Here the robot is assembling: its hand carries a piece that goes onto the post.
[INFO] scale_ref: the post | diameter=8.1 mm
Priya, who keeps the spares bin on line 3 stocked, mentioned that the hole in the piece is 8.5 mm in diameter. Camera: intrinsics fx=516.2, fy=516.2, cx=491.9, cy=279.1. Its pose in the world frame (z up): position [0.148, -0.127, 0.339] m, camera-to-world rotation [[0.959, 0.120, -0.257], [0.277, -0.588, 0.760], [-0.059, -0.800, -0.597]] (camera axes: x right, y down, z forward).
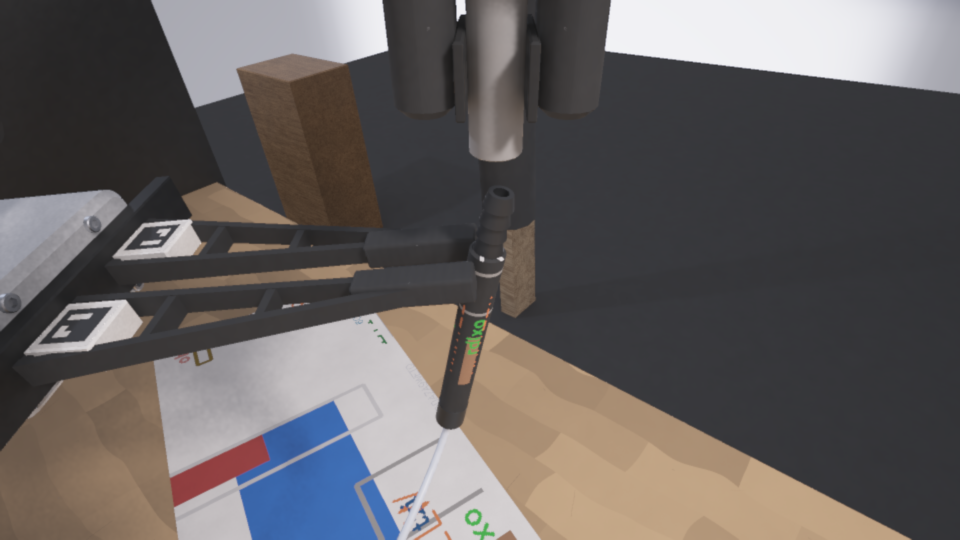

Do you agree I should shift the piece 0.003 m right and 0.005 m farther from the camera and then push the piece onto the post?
Not yet. Tilt the piece's back end 11° right, pivoting on its leading end. Then make that move, and slide it straight on.
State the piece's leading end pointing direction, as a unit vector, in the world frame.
[-0.06, 0.00, -1.00]
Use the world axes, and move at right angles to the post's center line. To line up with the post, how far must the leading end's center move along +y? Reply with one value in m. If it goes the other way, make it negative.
0.006
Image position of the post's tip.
[501, 192]
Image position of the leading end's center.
[495, 150]
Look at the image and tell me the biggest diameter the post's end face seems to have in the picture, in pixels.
26 px
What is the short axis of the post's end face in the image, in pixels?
14 px
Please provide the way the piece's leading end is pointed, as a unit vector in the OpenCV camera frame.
[0.00, 0.79, 0.62]
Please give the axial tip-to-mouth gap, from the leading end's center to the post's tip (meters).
0.013 m
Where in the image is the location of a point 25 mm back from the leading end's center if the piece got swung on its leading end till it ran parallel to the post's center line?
[521, 28]
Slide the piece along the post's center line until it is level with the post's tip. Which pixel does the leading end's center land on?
[485, 201]
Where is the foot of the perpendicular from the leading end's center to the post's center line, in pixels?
[512, 143]
